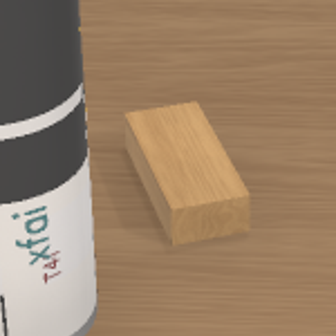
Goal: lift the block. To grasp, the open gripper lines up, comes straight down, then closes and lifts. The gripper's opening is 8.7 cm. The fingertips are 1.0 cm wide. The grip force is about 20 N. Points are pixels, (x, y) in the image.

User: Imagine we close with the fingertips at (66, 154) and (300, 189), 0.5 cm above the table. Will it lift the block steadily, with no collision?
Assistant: Yes
